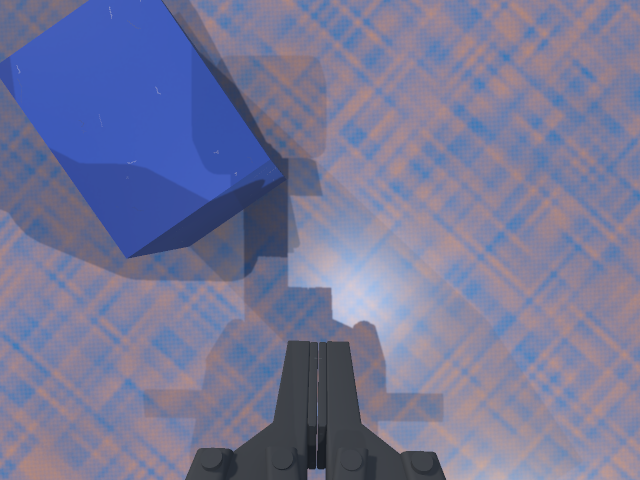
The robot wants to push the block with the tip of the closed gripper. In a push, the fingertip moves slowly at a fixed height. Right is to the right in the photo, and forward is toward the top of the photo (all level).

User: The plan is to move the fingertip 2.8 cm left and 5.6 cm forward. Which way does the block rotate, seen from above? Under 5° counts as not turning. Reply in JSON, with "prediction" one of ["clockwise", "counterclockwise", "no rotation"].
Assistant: {"prediction": "counterclockwise"}

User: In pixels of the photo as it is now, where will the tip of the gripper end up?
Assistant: (218, 165)

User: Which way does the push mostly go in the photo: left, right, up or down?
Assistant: up

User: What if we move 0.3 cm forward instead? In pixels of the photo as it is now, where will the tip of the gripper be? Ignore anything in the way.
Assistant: (318, 355)

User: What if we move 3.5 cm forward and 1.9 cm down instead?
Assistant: (318, 239)

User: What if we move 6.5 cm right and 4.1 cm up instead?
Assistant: (639, 424)

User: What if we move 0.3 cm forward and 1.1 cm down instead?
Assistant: (318, 346)

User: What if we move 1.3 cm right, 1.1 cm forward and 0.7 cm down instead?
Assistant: (360, 321)
